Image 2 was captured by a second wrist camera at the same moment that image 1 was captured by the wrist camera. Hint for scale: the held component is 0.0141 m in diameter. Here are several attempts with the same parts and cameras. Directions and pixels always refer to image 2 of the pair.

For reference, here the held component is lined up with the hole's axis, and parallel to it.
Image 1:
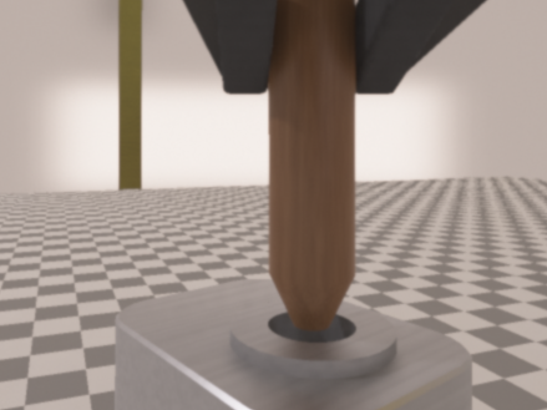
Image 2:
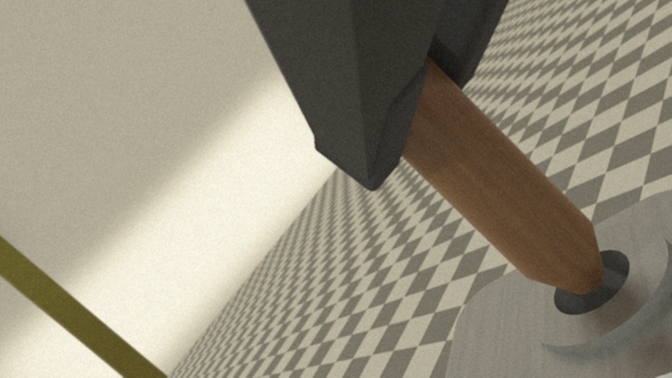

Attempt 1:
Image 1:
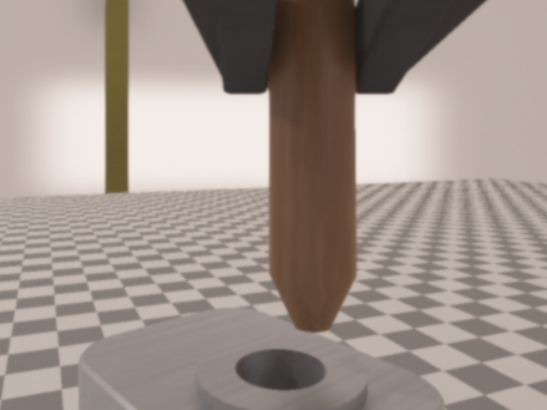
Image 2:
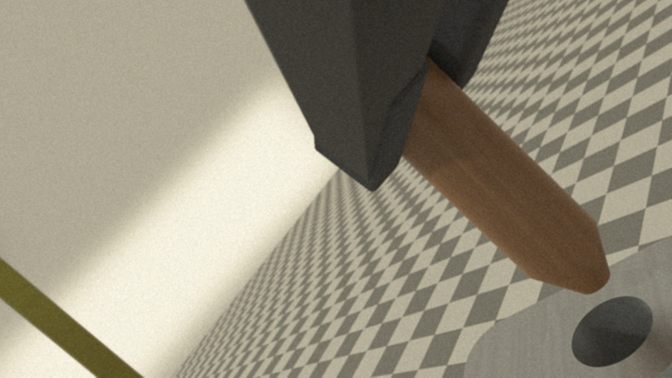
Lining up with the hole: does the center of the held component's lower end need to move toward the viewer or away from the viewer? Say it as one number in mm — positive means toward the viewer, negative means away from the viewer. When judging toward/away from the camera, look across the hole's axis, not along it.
4
